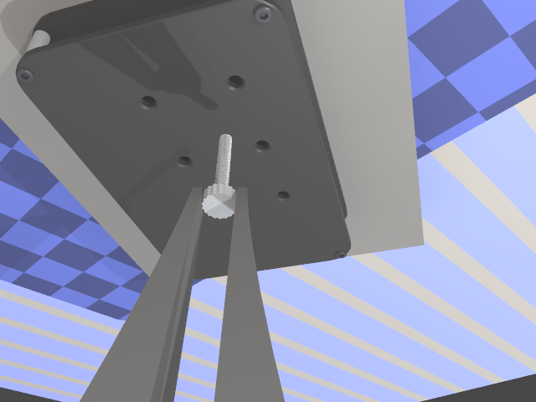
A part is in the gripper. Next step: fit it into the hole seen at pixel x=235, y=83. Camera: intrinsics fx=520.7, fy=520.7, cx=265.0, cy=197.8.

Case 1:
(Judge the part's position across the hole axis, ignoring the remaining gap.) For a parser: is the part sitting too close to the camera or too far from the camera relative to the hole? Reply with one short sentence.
It is too far from the camera.

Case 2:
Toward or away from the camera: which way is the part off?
Away from the camera

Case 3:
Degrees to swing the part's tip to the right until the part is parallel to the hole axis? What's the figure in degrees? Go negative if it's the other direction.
-1

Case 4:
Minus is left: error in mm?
-2.0 mm

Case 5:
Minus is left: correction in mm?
2.0 mm

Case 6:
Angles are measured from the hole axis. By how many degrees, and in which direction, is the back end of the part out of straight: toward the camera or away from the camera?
9°, toward the camera

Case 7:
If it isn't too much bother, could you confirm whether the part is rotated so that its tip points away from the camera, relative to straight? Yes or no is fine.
Yes
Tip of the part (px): (225, 138)
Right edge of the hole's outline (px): (243, 83)
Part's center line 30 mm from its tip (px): (219, 205)
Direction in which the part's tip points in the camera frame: [0.00, -0.68, 0.73]
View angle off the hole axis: 40 degrees
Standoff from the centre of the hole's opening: 12.1 mm
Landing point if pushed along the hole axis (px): (227, 111)
